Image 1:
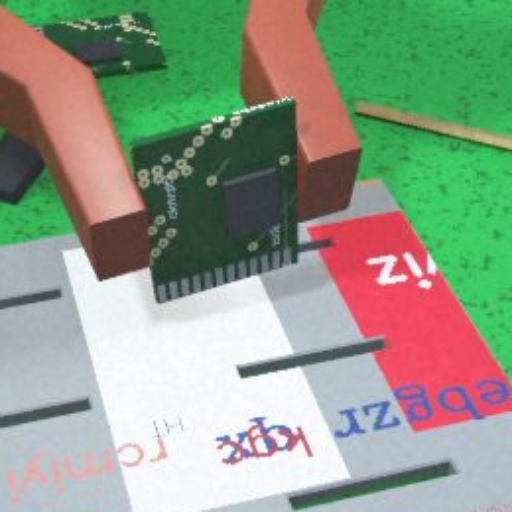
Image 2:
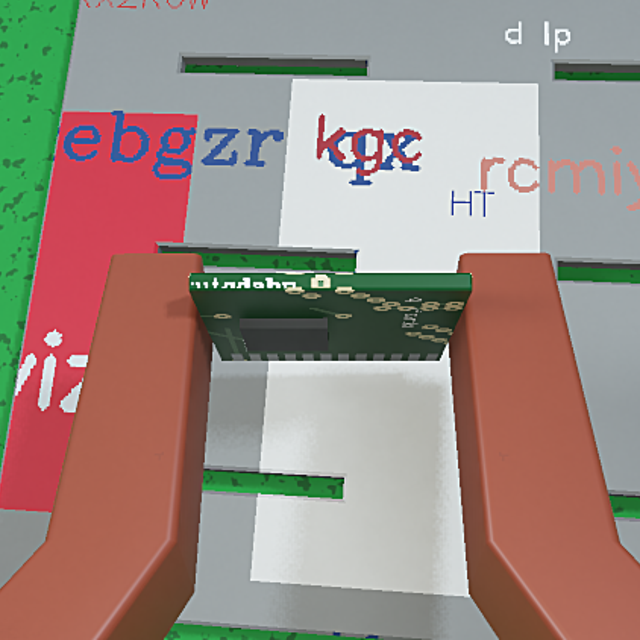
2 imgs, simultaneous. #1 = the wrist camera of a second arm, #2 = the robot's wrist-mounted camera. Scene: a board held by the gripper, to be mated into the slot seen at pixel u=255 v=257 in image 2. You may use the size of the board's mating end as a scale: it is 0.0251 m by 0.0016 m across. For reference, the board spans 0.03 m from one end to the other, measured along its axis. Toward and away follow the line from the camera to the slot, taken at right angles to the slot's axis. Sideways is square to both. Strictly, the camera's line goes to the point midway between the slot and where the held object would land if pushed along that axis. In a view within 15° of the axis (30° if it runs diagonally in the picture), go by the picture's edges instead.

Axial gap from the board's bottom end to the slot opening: 7.6 mm
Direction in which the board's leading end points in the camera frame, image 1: [0.09, 0.60, 0.79]
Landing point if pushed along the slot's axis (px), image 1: (227, 315)
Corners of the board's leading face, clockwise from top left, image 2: (222, 347), (438, 347), (439, 361), (222, 361)

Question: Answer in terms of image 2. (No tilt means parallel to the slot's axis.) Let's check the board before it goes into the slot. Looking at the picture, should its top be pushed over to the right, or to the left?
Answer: Left

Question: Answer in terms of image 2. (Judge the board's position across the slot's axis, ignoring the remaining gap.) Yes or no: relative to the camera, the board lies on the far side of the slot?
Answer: No
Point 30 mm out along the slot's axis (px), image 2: (213, 168)
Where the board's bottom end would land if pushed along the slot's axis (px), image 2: (335, 368)

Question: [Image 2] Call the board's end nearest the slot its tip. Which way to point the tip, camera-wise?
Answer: Toward the camera.

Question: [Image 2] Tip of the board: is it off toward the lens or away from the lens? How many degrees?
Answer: Away from the lens, 2°
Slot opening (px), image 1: (313, 356)
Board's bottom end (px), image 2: (330, 354)
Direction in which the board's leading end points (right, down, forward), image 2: [0.02, 0.35, 0.94]
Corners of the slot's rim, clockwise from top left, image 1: (236, 366), (383, 336), (389, 346), (240, 377)
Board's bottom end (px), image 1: (227, 281)

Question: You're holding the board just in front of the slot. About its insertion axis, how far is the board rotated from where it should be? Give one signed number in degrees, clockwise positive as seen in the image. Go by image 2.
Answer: -4°

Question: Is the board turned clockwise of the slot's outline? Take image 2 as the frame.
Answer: No.
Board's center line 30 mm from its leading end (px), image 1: (213, 123)
